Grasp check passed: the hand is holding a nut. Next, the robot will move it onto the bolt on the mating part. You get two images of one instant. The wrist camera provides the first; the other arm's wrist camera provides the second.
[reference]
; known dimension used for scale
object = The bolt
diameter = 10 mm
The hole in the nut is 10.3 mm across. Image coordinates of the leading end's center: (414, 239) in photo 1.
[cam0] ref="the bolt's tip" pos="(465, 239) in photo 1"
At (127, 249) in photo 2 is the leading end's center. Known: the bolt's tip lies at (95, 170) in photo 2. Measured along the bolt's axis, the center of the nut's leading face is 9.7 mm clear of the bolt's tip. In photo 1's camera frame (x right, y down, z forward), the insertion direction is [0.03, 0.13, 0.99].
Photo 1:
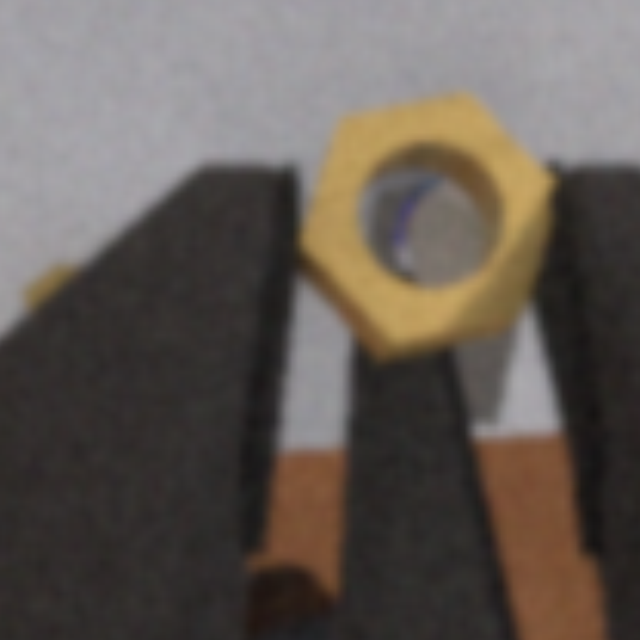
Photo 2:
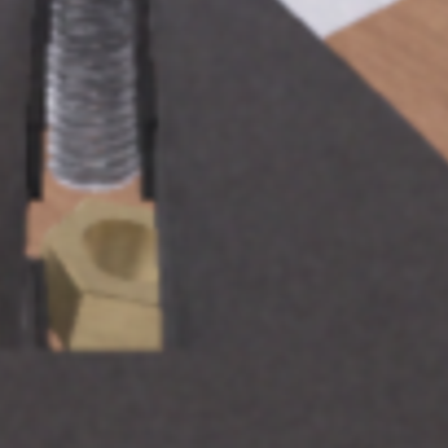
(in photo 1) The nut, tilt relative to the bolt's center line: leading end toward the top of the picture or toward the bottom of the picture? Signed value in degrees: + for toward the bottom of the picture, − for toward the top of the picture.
+11
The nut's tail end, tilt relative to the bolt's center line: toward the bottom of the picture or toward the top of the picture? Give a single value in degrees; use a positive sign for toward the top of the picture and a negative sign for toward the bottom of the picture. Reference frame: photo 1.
+11
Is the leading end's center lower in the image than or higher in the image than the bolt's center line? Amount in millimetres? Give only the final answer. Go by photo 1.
0.0 mm
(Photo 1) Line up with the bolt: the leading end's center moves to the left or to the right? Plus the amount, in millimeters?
right, 3.7 mm
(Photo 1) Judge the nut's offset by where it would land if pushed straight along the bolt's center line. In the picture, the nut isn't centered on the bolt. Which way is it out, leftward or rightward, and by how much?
Leftward, 3.7 mm
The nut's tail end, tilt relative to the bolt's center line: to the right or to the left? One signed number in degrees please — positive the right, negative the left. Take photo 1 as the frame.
+10
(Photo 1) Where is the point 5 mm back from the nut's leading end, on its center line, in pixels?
(424, 224)
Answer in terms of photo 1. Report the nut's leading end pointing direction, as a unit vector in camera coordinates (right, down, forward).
[-0.14, 0.32, 0.94]
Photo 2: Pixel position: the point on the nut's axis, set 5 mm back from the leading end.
(117, 285)
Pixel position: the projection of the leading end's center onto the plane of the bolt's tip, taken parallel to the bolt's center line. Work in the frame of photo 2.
(128, 167)
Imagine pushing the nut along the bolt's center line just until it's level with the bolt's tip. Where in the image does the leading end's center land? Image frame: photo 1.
(418, 239)
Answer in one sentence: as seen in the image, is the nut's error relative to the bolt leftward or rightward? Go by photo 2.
Its error is rightward.
